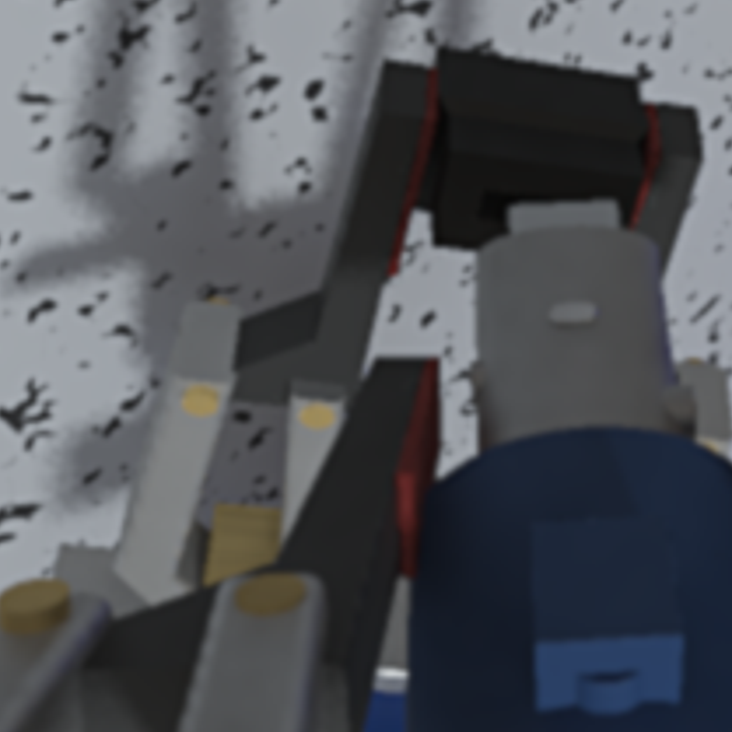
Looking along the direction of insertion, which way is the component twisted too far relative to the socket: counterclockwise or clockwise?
counterclockwise

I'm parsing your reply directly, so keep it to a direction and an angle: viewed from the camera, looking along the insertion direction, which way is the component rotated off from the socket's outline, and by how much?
counterclockwise 14°

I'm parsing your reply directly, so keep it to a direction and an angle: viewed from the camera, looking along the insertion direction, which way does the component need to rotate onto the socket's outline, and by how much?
clockwise 14°

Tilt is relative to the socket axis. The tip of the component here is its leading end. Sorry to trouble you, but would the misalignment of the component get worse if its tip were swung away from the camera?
No

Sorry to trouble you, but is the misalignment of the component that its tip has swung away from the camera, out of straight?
No

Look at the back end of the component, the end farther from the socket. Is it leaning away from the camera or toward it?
Away

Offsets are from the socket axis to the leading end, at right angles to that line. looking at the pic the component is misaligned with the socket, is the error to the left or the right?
to the right

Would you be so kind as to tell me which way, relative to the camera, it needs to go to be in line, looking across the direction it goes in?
Away from the camera

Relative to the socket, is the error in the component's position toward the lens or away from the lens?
Toward the lens

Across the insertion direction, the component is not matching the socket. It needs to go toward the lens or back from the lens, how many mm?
Back from the lens, 4 mm.

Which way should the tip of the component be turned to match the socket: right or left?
Left
